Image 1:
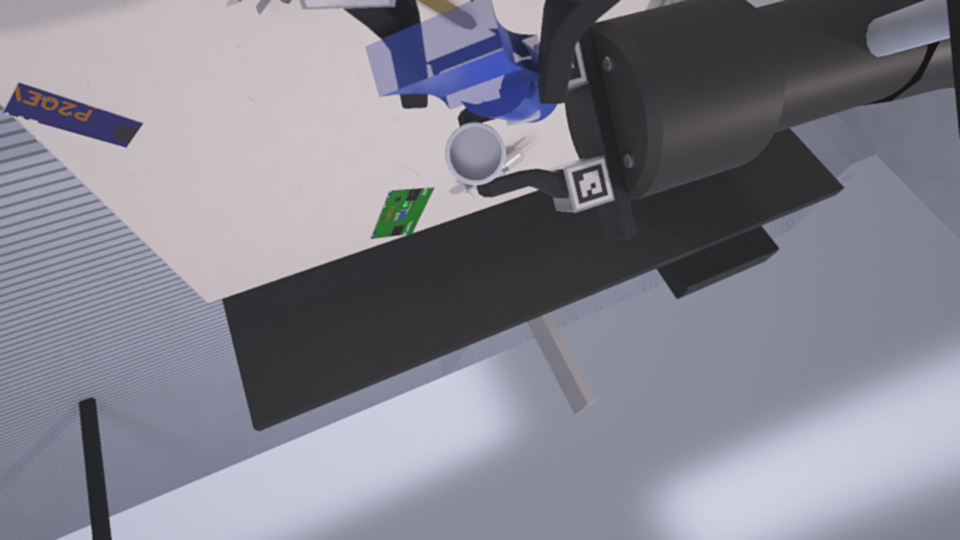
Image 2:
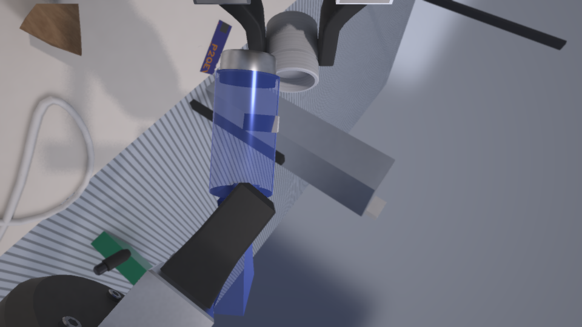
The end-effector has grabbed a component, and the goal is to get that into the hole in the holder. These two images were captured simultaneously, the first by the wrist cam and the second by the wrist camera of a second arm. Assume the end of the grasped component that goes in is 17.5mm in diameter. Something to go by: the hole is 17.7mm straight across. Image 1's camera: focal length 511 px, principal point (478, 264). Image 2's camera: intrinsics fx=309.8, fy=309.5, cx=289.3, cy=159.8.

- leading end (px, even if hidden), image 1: (534, 92)
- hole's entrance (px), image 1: (475, 154)
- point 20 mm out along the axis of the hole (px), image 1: (475, 153)
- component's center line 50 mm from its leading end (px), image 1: (483, 70)
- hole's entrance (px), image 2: (292, 81)
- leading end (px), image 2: (249, 55)
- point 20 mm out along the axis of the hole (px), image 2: (292, 130)
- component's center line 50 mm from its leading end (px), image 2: (240, 210)
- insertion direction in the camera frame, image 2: [0.00, -0.98, 0.22]
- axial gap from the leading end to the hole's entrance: 3.0 mm
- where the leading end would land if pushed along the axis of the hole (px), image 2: (249, 46)
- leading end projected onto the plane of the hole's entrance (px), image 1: (533, 93)
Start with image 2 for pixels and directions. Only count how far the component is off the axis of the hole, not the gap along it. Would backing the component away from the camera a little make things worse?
No
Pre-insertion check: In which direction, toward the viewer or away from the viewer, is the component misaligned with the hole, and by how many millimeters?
Toward the viewer, 23.0 mm
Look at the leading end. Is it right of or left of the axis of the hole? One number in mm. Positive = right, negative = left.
-14.9
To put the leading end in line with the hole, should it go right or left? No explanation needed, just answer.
right
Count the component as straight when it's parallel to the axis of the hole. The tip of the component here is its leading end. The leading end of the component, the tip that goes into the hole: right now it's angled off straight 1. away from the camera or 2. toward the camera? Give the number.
2
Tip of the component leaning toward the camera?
Yes
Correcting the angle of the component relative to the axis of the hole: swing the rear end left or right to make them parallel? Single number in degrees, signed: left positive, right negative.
-4
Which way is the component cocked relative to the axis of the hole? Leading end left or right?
right
